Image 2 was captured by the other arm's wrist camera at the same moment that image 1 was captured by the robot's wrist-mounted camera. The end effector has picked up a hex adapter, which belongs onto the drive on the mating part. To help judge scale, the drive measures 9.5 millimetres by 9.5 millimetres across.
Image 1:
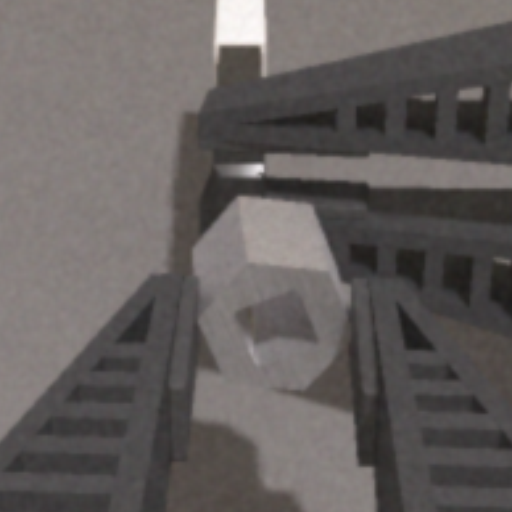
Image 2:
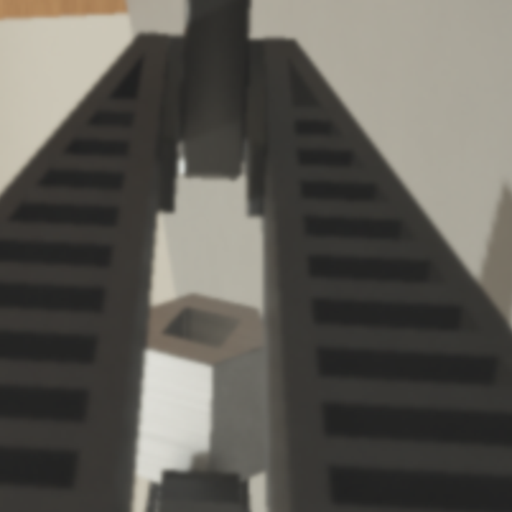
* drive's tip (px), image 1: [238, 193]
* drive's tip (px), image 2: [211, 170]
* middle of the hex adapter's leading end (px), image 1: [264, 256]
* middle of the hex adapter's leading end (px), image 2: [202, 326]

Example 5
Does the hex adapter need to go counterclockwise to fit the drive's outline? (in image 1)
No

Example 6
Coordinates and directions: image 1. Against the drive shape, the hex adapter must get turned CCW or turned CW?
CW
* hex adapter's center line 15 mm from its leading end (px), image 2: [198, 411]
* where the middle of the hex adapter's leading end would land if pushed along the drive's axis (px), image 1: [262, 190]
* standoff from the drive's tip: 0.025 m
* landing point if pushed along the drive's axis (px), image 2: [207, 182]
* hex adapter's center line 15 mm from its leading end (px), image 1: [272, 302]
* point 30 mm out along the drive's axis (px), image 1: [237, 273]

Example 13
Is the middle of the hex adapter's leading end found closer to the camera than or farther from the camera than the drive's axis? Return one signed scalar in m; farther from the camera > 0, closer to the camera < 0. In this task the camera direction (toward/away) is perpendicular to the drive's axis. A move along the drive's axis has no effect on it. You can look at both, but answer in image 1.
0.000
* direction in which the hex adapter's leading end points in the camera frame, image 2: [0.02, -0.96, -0.28]
